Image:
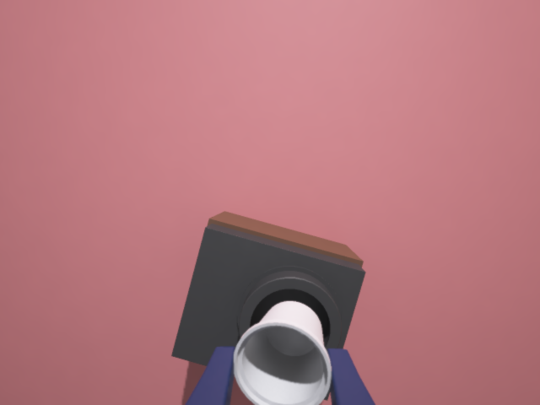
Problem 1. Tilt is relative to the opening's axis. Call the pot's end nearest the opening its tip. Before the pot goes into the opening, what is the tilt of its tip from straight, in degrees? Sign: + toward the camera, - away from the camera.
+3.1°
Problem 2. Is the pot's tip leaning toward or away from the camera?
It's leaning toward the camera.
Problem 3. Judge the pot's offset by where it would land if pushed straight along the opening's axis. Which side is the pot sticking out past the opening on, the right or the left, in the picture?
right
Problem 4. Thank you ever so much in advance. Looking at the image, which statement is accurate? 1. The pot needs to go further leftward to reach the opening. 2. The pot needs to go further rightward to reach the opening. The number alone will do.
1
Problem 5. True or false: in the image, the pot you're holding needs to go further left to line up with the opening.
True
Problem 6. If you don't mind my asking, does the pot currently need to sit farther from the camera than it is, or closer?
farther
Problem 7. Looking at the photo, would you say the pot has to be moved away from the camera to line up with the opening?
Yes
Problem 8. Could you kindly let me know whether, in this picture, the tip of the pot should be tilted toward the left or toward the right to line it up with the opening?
The tip should be tilted toward the left.
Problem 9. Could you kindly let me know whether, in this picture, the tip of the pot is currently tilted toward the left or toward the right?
The tip is tilted toward the right.
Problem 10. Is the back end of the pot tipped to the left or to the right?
left
